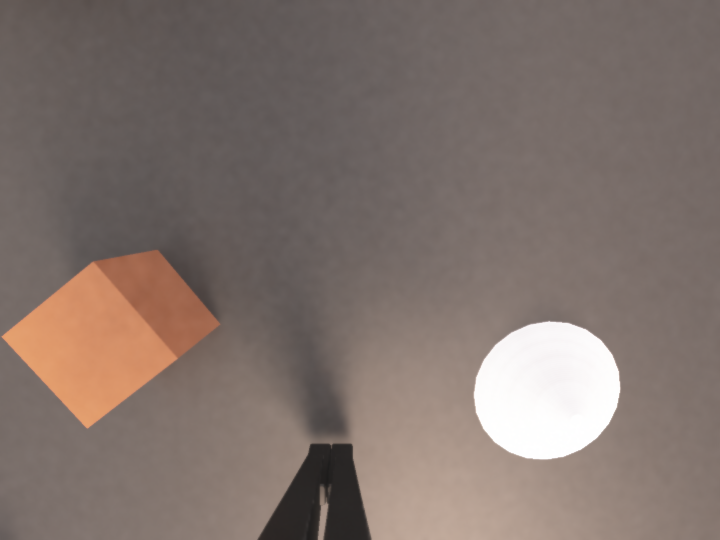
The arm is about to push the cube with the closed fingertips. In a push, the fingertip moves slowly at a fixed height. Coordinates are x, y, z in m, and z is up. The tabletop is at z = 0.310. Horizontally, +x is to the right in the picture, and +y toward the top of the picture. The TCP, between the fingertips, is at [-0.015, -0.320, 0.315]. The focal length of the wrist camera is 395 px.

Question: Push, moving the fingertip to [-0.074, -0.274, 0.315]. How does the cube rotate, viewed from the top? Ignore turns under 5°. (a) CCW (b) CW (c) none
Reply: c
